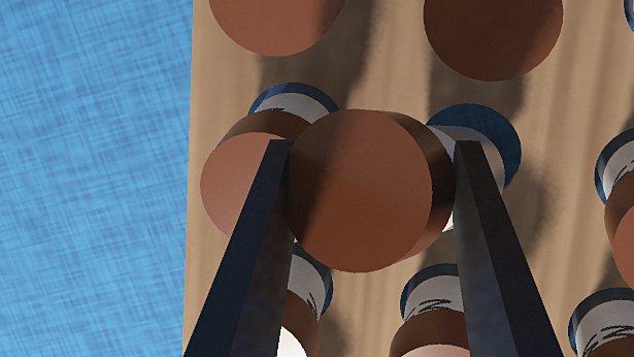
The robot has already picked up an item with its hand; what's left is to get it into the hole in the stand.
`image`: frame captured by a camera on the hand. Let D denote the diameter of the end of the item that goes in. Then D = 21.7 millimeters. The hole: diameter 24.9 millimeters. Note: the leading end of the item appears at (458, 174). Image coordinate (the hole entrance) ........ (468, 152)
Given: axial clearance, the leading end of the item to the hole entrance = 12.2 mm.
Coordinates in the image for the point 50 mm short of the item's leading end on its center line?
(384, 185)
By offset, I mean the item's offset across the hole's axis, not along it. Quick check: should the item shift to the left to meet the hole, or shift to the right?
It should shift to the right.
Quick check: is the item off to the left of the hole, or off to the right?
It's off to the left.
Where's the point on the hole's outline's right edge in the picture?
(521, 155)
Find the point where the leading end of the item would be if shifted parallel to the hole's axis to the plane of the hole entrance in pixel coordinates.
(459, 154)
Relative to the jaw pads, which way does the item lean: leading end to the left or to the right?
right
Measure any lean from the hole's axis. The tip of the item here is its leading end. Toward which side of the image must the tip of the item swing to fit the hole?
Left
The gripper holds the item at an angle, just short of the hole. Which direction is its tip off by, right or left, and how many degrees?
Right, 14 degrees
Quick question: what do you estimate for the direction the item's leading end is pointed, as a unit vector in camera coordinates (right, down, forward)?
[0.36, 0.08, 0.93]
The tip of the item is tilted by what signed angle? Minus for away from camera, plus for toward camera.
-20°
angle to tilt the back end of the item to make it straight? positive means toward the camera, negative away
-20°
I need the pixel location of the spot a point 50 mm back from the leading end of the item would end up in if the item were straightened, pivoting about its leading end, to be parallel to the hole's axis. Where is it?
(451, 287)
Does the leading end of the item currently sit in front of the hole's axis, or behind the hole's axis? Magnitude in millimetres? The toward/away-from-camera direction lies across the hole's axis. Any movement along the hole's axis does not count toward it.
behind, 0.5 mm
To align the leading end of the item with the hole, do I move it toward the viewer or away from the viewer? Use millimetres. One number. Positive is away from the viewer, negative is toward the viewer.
-0.5
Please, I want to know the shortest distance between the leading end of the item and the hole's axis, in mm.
2.2 mm
